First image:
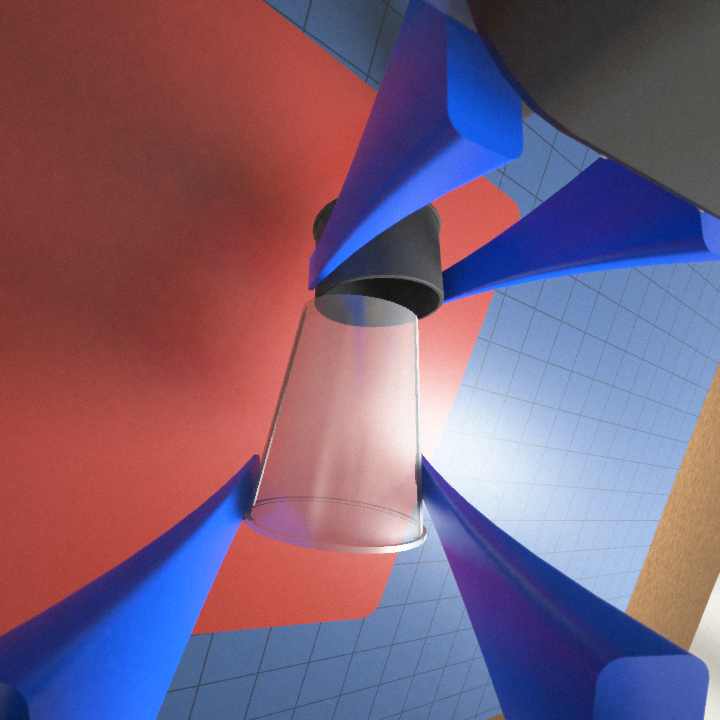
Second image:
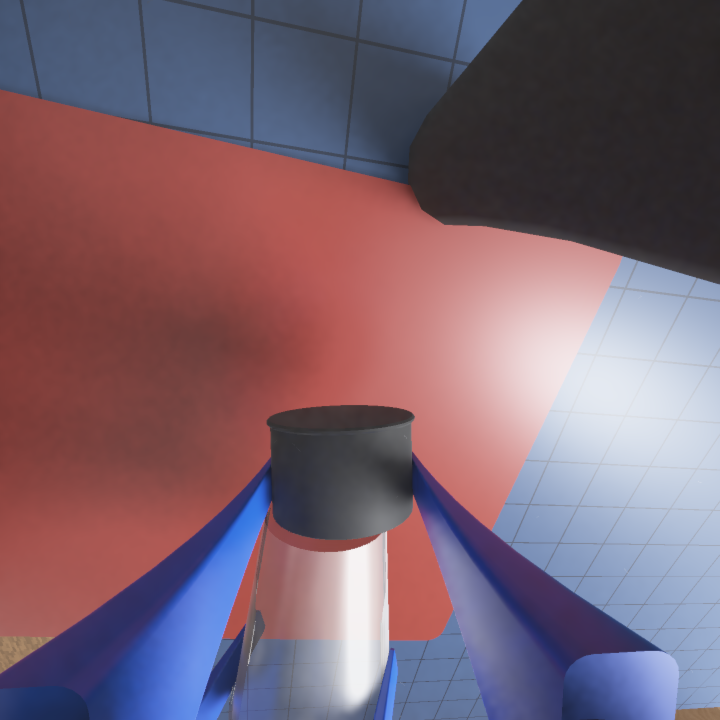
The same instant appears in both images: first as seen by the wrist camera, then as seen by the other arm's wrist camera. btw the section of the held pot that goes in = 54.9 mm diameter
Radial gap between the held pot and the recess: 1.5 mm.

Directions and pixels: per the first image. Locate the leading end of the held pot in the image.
[360, 317]

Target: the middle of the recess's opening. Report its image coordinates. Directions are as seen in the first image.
[378, 306]

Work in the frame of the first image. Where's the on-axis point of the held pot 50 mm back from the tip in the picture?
[347, 422]

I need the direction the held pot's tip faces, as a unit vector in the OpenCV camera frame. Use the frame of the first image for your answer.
[0.12, -0.98, 0.19]

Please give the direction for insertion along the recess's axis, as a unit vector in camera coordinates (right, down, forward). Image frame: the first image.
[-0.02, -0.97, 0.23]

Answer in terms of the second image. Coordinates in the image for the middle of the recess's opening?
[343, 504]

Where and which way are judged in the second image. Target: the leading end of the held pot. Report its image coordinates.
[326, 513]

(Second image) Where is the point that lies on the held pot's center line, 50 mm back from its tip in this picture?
[319, 613]

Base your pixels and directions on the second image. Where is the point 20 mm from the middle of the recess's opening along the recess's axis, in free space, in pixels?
[344, 549]

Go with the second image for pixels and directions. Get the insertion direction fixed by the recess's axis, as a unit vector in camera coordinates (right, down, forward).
[-0.02, -1.00, -0.02]

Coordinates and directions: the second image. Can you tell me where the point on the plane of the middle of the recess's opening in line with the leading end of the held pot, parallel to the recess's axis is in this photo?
[326, 501]

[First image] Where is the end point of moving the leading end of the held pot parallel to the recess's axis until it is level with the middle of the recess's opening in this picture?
[360, 306]

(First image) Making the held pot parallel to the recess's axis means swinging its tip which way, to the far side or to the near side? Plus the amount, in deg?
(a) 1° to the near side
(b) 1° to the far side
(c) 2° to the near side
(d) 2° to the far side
d

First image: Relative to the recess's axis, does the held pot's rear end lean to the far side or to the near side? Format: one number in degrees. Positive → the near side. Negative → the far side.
-2

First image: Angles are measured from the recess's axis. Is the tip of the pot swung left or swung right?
It's swung right.

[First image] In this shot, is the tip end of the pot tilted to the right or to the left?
It's tilted to the right.

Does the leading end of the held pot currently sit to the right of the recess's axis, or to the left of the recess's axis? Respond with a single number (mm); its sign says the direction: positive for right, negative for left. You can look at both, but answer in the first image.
-8.9

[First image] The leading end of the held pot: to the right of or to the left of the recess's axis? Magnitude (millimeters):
left, 8.9 mm

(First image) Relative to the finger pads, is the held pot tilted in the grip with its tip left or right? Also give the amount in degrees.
right, 7°

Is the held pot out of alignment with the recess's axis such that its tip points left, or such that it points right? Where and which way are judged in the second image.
right
